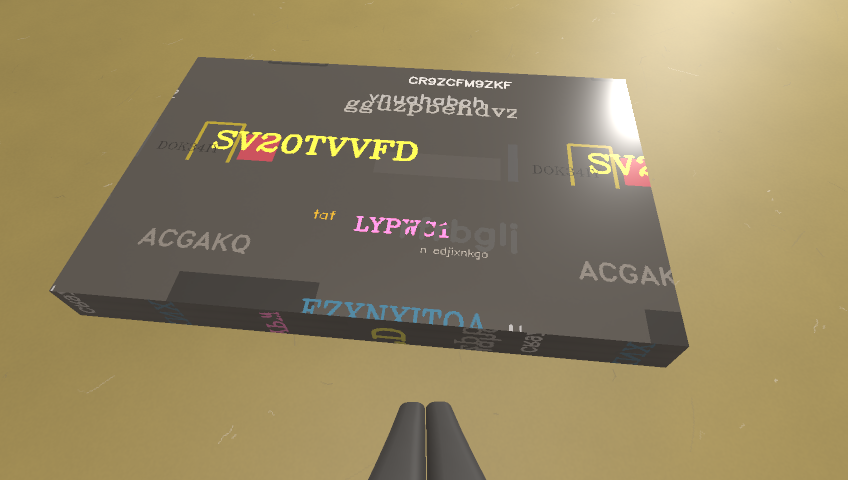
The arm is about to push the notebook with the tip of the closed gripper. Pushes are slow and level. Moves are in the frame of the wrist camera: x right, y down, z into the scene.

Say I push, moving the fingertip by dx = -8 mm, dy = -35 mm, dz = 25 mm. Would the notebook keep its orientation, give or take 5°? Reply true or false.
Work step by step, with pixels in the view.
The push goes from (425, 415) to (397, 253).
In the view, it goes mostly up.
The center of mass is at (387, 182).
The push's line passes through the center of mass.
Pushing up, through the center of mass, slides it with almost no turn.
Answer: true
